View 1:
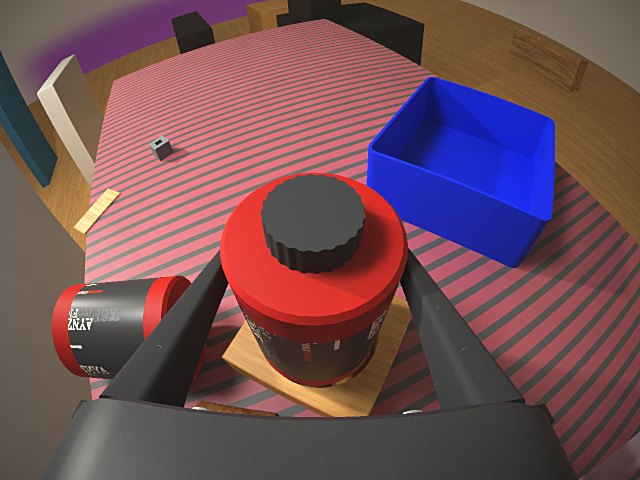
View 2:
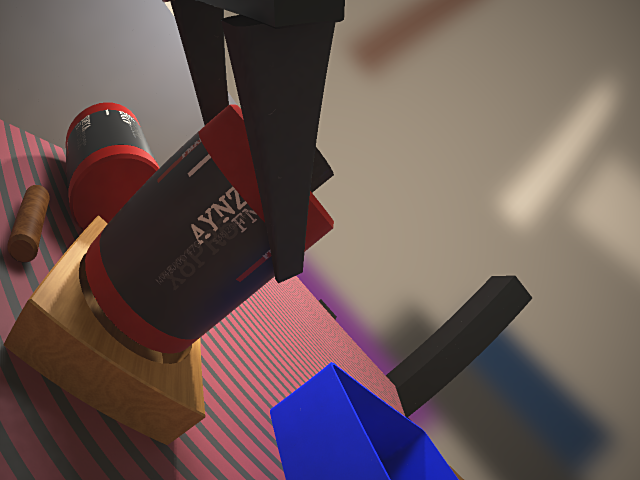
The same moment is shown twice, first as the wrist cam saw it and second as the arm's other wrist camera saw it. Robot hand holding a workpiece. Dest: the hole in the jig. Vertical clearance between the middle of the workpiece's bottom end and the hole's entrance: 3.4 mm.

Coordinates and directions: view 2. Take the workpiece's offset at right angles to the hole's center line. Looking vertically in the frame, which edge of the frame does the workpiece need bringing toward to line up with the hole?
The bottom edge
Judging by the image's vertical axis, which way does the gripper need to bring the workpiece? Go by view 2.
Down
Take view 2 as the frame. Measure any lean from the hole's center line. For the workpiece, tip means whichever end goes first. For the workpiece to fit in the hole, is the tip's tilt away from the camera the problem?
Yes
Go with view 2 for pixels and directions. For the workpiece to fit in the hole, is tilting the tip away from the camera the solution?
No
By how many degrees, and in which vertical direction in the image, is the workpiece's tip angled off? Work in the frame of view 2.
1.8° up
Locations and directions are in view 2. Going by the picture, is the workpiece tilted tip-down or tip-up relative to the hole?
tip-up
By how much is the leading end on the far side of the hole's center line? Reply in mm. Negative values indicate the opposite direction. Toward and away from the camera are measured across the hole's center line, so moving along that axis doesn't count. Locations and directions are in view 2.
+1
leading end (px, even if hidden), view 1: (316, 330)
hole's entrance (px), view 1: (319, 331)
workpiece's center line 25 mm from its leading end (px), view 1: (315, 312)
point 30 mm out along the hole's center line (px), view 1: (316, 308)
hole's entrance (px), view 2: (139, 302)
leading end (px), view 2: (141, 294)
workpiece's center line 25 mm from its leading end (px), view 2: (175, 260)
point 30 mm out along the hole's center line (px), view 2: (179, 259)
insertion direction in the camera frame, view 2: [-0.74, 0.67, 0.01]
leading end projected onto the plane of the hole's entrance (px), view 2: (136, 298)
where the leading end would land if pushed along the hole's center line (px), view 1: (316, 332)
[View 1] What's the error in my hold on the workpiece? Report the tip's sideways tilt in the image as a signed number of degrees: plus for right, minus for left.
-3.3°
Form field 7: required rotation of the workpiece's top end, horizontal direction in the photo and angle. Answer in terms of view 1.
Left, 3.3°
